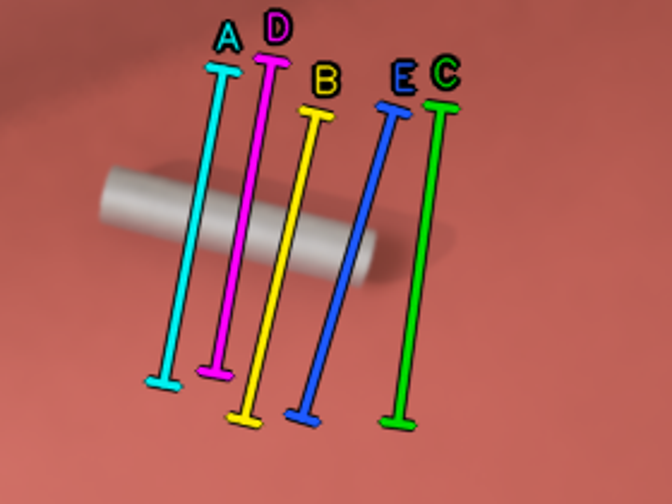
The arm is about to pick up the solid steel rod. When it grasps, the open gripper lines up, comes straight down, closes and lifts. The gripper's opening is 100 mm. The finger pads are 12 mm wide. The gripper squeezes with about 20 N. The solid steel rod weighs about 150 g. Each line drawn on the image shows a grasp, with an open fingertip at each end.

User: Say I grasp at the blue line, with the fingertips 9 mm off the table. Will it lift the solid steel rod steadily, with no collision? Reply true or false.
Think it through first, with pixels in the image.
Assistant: Open fingertips: (302, 418) and (393, 110)
Way in: clear.
The fingers overlap it by 9 mm from their tips.
Width at the pads: 17 mm
Once gripped, the pads press on it about 5° from head-on.
Weight: about 150 g
Center of mass: (236, 226), 36 mm horizontally from the middle of where it's gripped
The pads can hold that.
Answer: true
